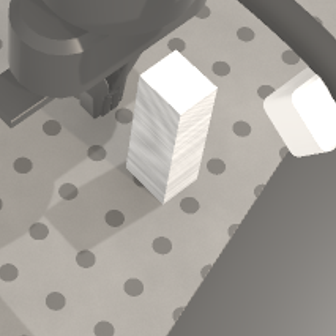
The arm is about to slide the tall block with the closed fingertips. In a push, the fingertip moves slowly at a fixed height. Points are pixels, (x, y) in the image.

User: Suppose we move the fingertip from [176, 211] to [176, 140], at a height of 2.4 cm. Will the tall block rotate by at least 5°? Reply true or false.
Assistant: true
